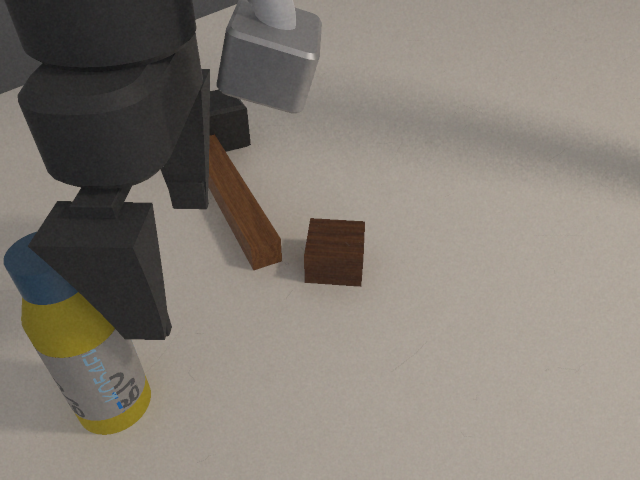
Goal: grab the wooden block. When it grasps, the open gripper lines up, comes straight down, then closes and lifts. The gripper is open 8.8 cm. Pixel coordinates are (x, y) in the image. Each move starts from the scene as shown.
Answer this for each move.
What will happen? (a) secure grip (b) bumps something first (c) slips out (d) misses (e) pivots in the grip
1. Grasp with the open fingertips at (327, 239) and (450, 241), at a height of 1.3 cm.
b
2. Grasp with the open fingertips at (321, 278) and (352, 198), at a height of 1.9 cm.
a
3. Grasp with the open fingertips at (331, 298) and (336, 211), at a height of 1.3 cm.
a
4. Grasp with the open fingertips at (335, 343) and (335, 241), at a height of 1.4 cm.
b
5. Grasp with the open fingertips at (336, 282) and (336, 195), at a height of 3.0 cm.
d
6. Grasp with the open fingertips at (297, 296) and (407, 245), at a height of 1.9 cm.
c
